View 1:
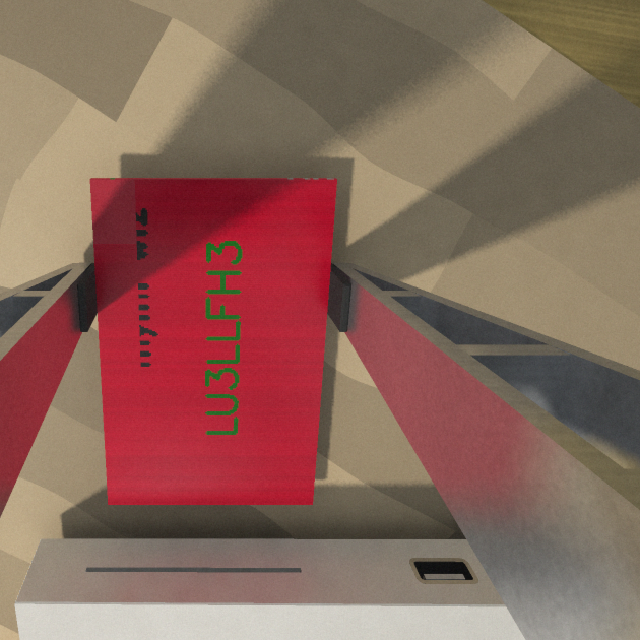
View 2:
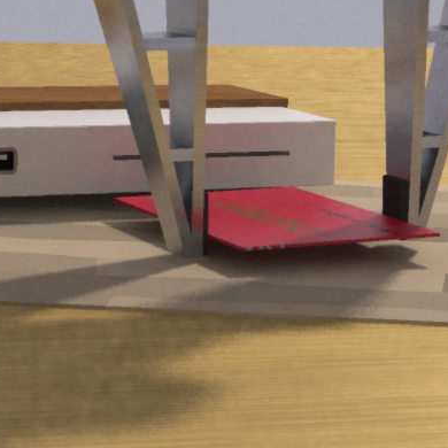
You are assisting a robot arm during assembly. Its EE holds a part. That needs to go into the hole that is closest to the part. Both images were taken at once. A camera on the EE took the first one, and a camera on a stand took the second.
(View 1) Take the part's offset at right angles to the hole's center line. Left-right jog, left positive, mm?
5 mm
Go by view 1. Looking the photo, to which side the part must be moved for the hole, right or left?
Left
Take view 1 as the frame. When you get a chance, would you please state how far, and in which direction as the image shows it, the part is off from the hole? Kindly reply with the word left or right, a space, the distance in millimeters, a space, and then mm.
right 5 mm
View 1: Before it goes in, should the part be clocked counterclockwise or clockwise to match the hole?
clockwise
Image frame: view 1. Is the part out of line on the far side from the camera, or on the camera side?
On the far side from the camera, 9 mm.
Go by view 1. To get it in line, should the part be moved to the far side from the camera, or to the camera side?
To the camera side, 9 mm.
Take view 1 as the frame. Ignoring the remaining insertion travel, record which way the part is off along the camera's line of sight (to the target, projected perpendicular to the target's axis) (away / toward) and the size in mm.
Away, 9 mm
